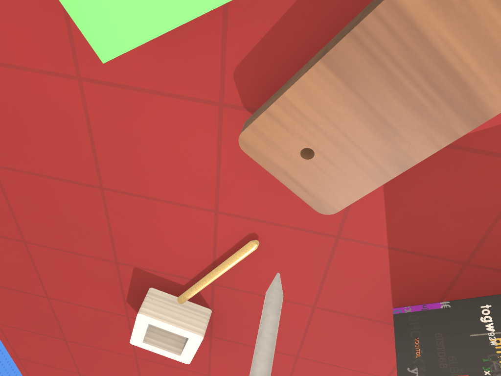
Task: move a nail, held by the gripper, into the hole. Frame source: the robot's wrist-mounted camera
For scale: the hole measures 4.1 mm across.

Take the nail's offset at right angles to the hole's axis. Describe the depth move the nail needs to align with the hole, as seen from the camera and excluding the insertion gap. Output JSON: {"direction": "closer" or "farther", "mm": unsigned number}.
{"direction": "closer", "mm": 4}
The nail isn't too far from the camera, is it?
Yes, it is.
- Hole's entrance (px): (307, 153)
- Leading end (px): (278, 273)
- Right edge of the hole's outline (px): (314, 154)
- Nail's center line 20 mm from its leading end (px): (262, 360)
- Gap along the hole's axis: 41 mm
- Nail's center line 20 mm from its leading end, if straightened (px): (262, 359)
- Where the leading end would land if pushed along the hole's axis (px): (299, 162)
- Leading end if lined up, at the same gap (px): (288, 264)
